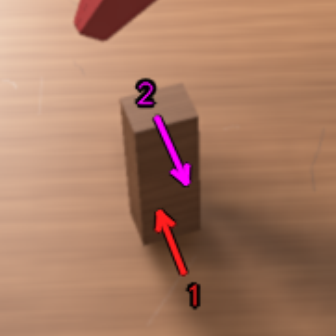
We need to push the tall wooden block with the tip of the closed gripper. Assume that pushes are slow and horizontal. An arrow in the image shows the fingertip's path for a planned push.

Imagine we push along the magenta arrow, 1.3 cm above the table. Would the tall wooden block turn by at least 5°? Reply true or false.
true
